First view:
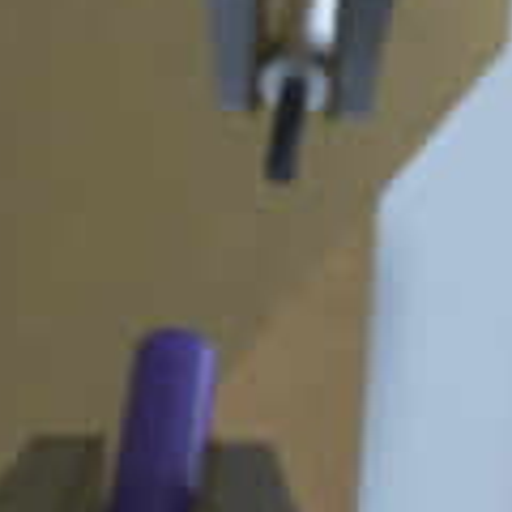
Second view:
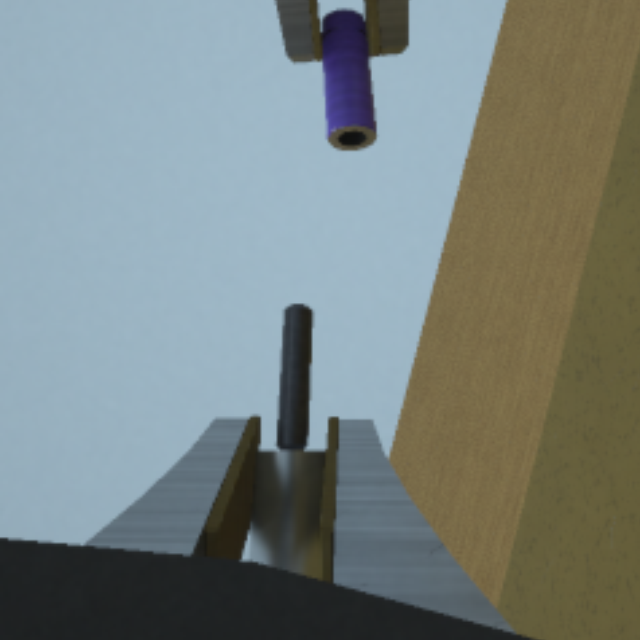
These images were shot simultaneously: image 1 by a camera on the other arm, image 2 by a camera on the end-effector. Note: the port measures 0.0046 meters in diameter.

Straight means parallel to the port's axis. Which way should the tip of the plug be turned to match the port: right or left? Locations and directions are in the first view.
Right

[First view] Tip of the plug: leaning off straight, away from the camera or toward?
Toward

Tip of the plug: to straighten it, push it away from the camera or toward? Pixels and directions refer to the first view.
Away

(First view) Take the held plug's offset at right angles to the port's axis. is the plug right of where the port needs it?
yes

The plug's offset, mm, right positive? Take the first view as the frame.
9.1 mm

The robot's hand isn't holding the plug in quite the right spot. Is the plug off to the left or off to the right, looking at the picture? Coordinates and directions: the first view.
It's off to the right.
